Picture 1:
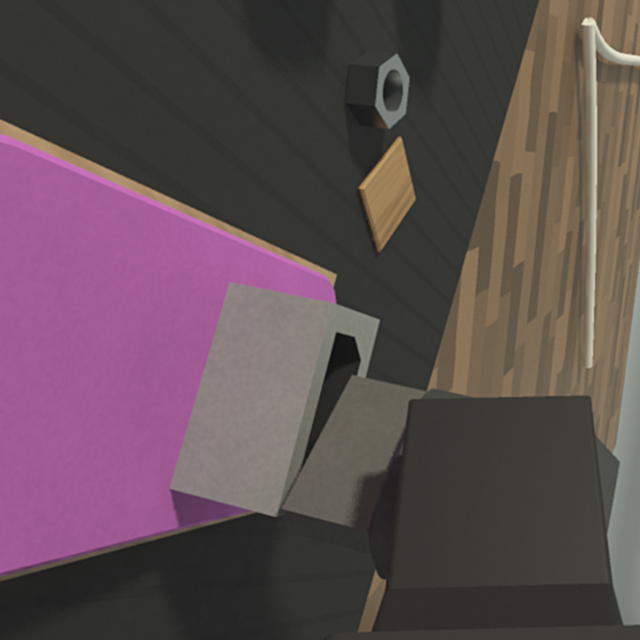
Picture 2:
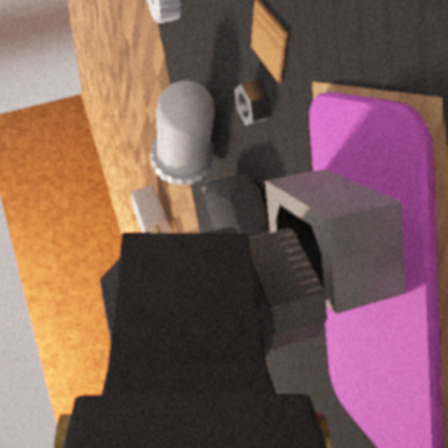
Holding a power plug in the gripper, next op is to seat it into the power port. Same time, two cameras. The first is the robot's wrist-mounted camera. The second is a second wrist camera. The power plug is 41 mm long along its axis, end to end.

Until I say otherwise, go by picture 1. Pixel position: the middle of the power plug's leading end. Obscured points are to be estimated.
(326, 459)
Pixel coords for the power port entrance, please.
(333, 407)
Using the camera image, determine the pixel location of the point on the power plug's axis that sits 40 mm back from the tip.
(603, 527)
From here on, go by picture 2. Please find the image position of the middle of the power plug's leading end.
(302, 274)
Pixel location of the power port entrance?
(296, 240)
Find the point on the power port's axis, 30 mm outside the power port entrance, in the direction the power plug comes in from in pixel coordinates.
(164, 272)
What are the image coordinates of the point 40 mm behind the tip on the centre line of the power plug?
(110, 324)
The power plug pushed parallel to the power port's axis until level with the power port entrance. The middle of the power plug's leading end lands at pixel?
(313, 271)
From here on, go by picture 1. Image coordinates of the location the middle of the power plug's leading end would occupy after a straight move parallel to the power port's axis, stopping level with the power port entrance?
(309, 454)
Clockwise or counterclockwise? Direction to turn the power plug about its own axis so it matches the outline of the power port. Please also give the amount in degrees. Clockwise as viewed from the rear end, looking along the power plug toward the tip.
Counterclockwise, 34.4 deg
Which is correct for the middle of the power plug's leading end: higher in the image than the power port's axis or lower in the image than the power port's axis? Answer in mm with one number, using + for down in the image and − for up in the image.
7
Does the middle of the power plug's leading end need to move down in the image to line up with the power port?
No
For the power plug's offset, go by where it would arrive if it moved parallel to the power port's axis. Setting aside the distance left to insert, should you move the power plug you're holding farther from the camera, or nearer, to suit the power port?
Farther
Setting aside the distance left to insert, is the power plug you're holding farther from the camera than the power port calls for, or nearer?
Nearer
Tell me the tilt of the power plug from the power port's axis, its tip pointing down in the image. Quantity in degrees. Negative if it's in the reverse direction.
0.0
